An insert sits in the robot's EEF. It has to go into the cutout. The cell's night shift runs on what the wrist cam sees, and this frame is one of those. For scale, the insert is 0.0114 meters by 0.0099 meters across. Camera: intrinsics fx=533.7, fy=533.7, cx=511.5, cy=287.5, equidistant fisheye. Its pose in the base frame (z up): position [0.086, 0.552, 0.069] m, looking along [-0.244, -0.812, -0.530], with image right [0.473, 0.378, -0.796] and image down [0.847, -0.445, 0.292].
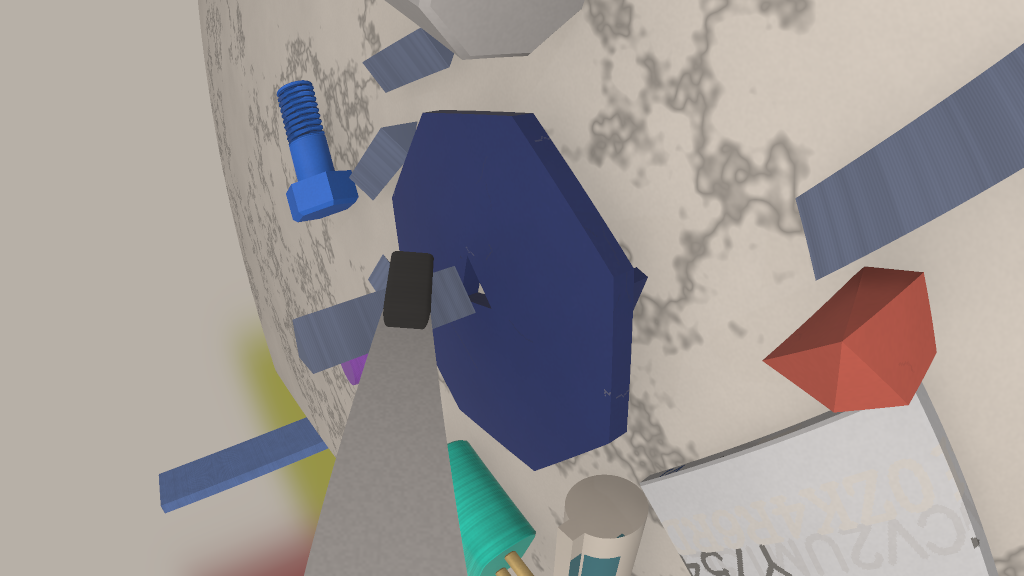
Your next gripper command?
It's lined up and straight, so slide it straight in.
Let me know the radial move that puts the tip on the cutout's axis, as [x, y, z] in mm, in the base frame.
[-0.3, 0.1, 0.0]
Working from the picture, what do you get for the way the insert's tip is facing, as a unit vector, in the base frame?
[0.00, 0.00, -1.00]
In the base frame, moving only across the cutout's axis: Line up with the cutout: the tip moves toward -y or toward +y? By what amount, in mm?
0.1 mm +y
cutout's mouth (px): (472, 287)
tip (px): (459, 293)
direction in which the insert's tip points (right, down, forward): [0.80, -0.29, 0.53]
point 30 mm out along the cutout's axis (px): (351, 330)
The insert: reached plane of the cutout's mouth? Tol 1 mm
no
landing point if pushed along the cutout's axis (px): (473, 289)
